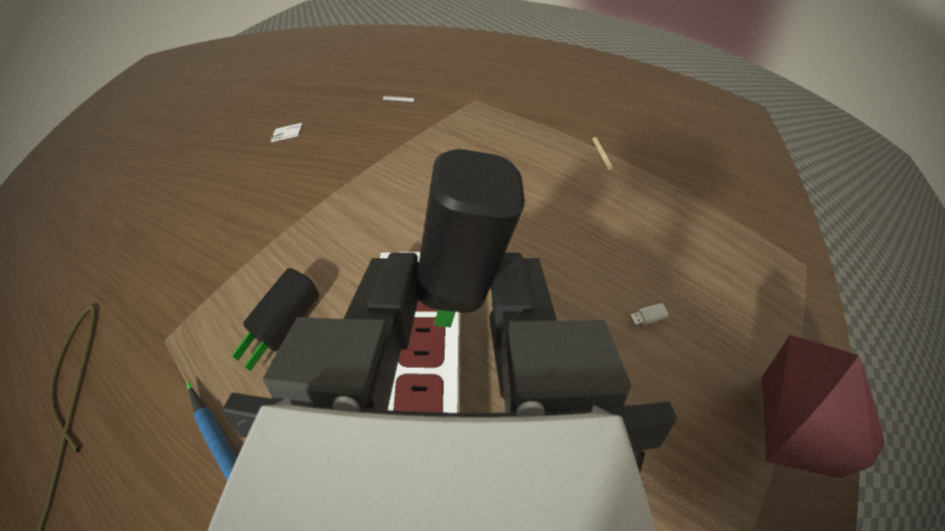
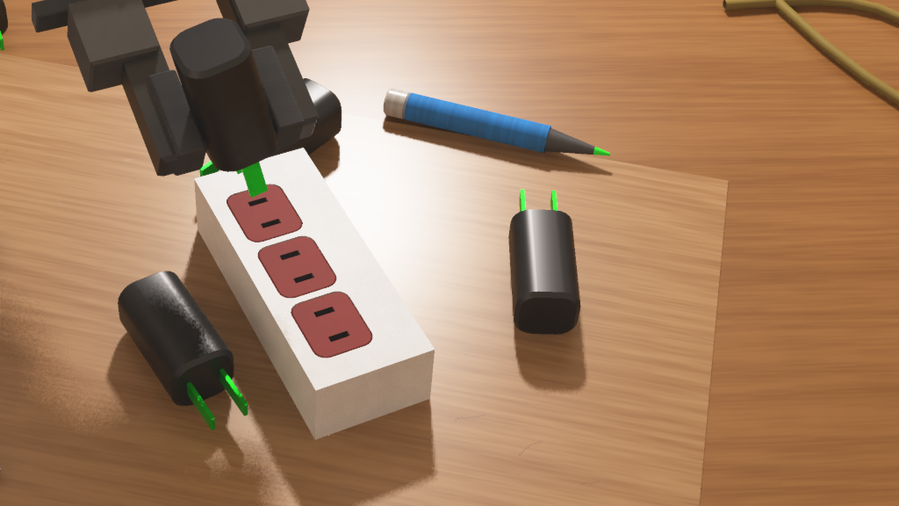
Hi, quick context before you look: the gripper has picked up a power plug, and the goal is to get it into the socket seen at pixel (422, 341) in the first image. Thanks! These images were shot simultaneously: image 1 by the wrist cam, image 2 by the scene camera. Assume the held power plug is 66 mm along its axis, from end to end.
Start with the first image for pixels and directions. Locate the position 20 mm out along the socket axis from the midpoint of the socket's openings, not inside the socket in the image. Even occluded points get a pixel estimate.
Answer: (416, 321)
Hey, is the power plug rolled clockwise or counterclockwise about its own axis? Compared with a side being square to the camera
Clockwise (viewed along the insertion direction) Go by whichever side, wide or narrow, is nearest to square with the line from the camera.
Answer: Counterclockwise
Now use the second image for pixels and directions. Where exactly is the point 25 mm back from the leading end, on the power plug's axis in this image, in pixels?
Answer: (236, 132)
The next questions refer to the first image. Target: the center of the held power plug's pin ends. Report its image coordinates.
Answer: (443, 311)
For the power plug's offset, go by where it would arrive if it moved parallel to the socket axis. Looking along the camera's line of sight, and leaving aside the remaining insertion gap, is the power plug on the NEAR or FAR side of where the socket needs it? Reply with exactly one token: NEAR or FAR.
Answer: NEAR
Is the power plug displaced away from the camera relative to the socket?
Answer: No
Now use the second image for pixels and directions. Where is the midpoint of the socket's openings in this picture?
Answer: (296, 266)
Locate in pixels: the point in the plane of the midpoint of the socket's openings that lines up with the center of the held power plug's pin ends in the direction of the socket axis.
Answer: (254, 264)
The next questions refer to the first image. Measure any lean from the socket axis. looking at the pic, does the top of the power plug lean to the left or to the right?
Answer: right
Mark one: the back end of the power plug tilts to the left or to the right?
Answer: right
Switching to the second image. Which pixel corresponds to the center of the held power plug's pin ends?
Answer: (252, 181)
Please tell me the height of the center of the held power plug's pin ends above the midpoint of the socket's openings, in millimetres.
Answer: 41
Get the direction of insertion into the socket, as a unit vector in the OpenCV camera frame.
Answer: [-0.07, 0.70, 0.71]
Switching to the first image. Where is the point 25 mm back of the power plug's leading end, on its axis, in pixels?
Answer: (453, 272)
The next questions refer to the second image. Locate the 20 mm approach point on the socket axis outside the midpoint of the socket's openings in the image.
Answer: (296, 227)
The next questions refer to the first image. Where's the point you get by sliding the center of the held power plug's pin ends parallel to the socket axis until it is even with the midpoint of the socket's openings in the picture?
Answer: (449, 355)
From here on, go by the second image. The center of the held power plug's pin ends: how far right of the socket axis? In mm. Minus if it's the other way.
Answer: -15
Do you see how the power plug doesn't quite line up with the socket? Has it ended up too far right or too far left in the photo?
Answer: It's ended up too far left.
